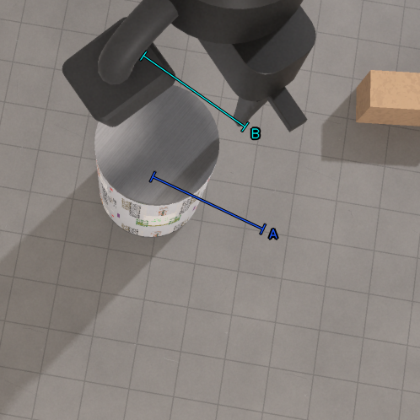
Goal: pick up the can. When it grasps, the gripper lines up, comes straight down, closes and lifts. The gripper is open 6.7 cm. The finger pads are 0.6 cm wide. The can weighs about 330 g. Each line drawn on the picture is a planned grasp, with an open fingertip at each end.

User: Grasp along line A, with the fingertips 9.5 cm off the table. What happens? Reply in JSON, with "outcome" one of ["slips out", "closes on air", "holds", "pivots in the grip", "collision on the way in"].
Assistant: {"outcome": "collision on the way in"}
